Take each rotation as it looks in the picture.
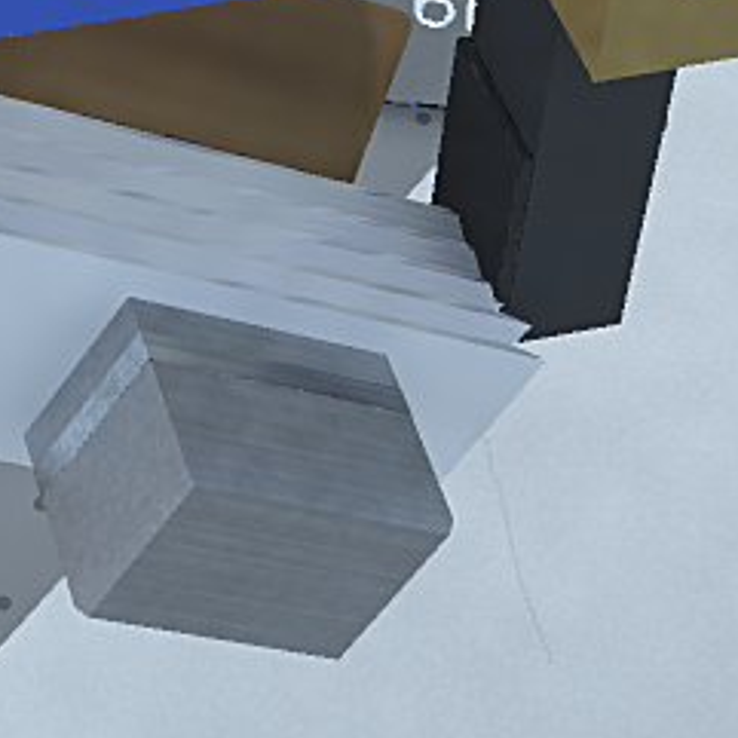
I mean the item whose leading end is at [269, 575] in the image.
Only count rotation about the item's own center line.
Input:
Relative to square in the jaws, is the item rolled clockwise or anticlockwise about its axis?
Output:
Clockwise
